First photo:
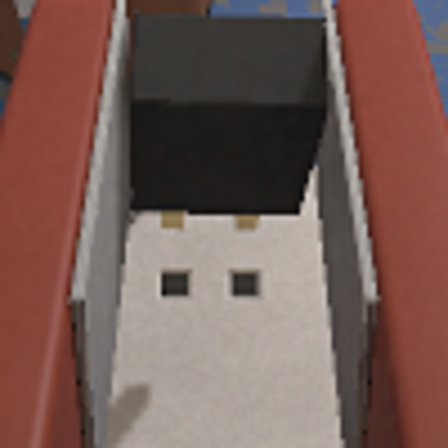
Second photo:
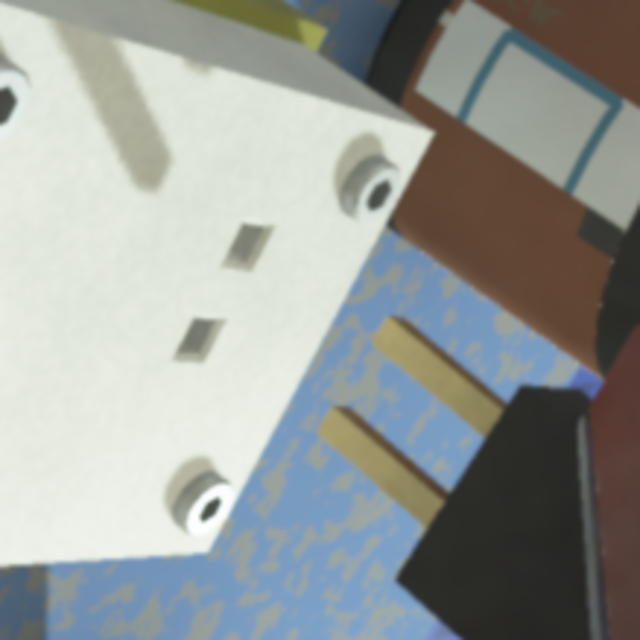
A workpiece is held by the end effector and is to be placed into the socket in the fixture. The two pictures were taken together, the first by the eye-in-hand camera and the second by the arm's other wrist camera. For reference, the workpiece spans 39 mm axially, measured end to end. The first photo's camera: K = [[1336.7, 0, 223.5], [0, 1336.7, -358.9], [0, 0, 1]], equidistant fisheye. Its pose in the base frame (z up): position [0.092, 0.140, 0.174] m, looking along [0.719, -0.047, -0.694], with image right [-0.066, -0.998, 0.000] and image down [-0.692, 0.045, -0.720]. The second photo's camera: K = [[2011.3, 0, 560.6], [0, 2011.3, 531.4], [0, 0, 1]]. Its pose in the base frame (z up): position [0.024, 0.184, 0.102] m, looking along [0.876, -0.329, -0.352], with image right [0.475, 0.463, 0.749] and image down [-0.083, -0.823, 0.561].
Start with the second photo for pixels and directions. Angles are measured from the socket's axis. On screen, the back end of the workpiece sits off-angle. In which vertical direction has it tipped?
Down
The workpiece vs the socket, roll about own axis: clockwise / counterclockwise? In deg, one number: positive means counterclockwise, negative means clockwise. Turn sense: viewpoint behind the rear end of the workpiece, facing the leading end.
0.0
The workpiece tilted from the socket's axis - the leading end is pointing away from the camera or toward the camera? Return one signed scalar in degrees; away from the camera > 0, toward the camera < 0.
-0.9
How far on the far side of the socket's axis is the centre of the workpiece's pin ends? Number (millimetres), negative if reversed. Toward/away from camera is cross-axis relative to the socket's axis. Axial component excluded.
4
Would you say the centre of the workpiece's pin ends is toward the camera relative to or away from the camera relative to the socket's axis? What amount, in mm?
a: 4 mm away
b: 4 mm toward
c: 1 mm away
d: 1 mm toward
a
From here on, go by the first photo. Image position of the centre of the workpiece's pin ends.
(208,220)
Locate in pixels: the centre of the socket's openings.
(209,284)
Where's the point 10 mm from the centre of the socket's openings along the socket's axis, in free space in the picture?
(208,256)
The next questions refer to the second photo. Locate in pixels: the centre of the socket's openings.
(223,292)
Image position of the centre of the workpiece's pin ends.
(359,374)
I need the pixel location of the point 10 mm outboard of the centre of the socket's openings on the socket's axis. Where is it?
(320,365)
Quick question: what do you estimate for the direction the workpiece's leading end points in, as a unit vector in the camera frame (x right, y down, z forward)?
[-0.72, -0.61, 0.34]
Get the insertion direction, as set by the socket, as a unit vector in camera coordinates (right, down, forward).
[-0.75, -0.56, 0.35]
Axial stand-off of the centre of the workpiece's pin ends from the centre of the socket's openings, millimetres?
11 mm
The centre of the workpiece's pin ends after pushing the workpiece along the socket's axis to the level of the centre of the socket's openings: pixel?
(255,297)
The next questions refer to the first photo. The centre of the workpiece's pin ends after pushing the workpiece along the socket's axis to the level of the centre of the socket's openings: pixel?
(209,253)
